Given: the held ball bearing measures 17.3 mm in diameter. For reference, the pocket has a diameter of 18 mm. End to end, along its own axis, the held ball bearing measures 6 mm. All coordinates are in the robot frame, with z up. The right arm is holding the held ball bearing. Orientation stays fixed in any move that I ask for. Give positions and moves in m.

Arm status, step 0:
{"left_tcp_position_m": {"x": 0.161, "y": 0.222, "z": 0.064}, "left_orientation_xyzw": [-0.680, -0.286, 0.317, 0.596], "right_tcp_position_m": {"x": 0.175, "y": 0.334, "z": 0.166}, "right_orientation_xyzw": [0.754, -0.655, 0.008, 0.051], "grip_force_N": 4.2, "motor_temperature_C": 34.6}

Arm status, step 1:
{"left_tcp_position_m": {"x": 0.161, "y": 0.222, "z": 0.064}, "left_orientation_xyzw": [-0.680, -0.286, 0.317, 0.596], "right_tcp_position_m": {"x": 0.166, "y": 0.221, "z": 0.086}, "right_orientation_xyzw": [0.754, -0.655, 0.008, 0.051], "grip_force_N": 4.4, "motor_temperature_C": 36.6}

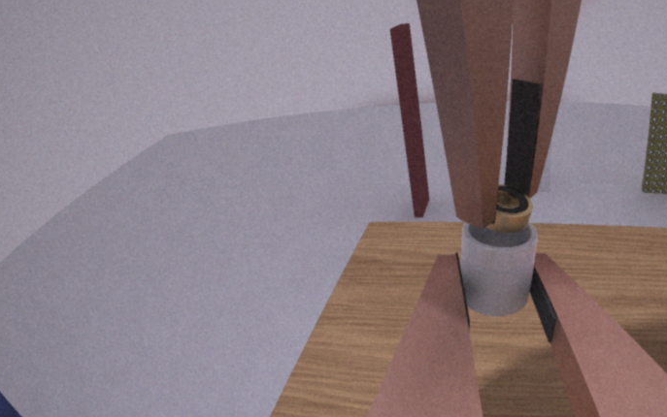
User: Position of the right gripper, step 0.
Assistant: {"x": 0.175, "y": 0.334, "z": 0.166}

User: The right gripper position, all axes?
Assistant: {"x": 0.166, "y": 0.221, "z": 0.086}

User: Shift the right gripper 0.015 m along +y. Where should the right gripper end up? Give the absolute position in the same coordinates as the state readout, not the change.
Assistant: {"x": 0.166, "y": 0.236, "z": 0.086}
